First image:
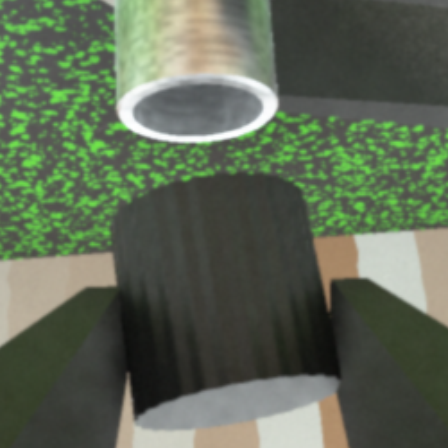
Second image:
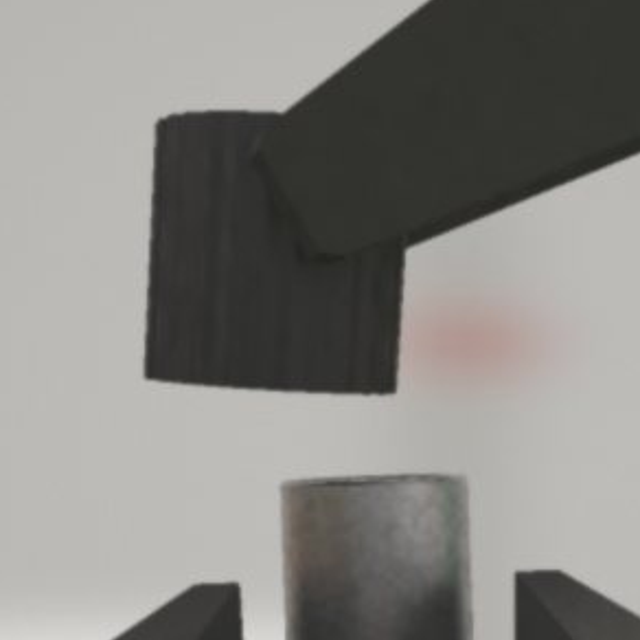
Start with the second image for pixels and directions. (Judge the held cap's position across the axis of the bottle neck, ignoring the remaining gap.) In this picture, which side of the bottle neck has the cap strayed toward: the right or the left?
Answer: It has strayed toward the left.
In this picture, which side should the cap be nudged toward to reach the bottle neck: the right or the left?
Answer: It should be nudged toward the right.
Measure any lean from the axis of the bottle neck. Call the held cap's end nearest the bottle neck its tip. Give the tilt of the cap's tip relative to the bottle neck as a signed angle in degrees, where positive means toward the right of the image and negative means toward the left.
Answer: -5.4°
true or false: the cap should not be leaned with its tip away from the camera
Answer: true
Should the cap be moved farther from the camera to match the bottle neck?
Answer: Yes
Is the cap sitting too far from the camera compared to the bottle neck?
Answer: No
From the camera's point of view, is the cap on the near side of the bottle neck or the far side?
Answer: The near side.
